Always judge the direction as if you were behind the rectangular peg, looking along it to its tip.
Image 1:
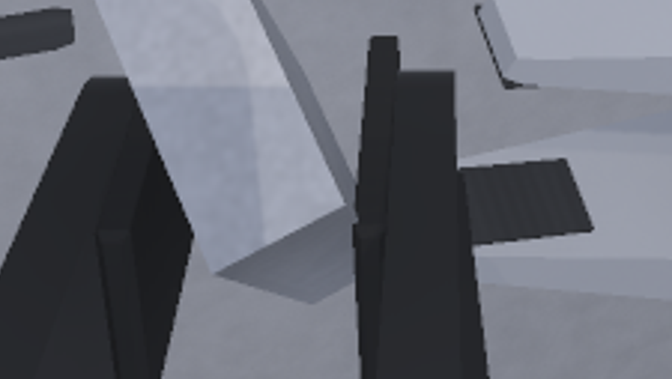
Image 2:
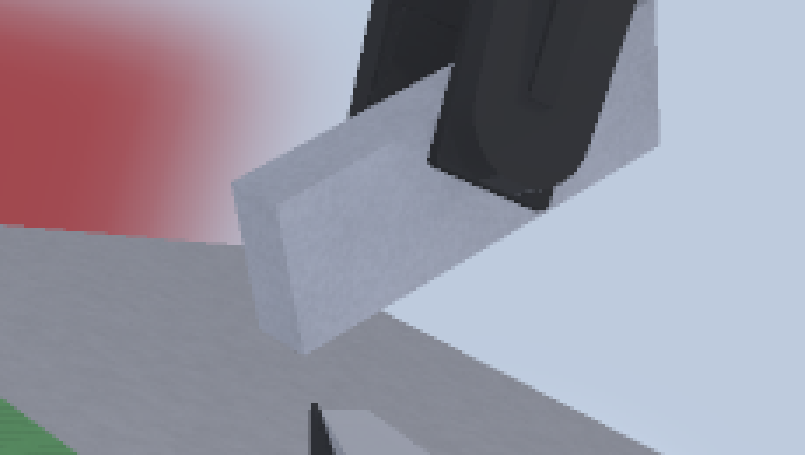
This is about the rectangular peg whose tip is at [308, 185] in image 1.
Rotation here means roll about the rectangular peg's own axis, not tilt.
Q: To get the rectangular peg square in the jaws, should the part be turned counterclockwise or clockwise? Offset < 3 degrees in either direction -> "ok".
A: Clockwise
